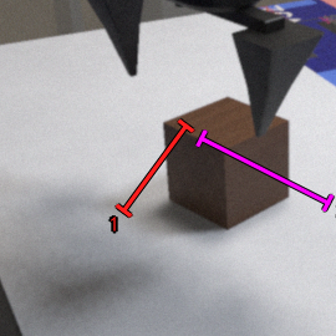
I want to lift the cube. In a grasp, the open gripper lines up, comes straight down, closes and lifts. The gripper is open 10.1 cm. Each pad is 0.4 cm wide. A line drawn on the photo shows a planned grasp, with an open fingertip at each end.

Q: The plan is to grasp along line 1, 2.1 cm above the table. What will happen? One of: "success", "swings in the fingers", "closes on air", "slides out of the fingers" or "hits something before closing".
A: slides out of the fingers
